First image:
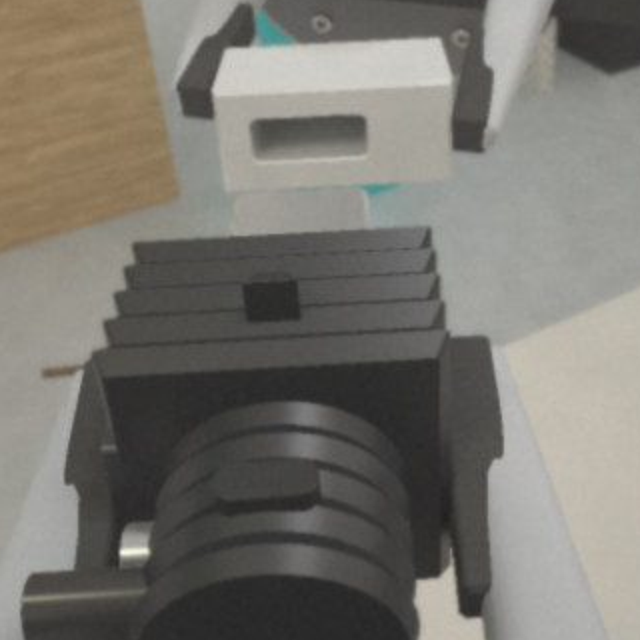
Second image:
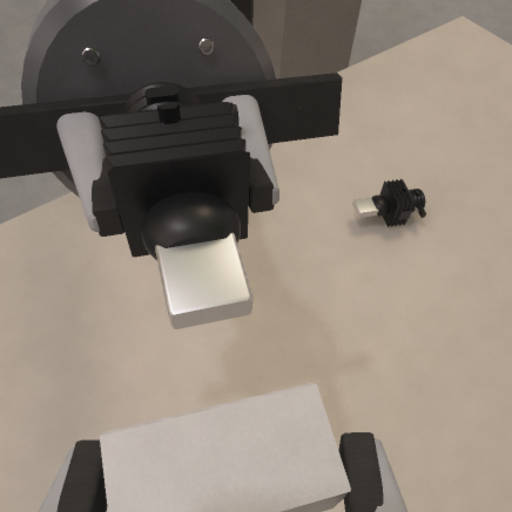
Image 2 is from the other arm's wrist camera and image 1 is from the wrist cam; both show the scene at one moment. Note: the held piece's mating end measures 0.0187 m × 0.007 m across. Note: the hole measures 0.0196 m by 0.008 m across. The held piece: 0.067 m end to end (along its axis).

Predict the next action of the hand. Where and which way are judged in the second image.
It's lined up and straight, so slide it straight in.
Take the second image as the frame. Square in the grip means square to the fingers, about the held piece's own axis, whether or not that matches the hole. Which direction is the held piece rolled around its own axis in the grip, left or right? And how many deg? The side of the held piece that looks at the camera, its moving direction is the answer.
0°
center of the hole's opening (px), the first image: (309, 139)
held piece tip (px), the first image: (303, 209)
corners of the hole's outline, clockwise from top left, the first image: (248, 120), (366, 114), (368, 156), (253, 163)
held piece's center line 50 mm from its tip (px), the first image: (285, 483)
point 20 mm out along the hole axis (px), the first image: (305, 197)
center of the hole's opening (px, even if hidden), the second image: (236, 415)
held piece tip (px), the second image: (212, 314)
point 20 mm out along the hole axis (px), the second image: (215, 328)
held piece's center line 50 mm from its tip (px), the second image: (173, 155)
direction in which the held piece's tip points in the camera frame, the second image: [0.27, 0.85, -0.45]
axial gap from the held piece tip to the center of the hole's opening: 24 mm
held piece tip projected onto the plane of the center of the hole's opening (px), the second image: (237, 414)
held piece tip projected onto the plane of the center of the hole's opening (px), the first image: (308, 138)
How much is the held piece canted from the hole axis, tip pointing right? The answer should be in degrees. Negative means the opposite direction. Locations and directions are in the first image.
0
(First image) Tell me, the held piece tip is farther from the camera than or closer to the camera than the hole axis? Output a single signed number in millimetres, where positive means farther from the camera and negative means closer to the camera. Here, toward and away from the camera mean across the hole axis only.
0
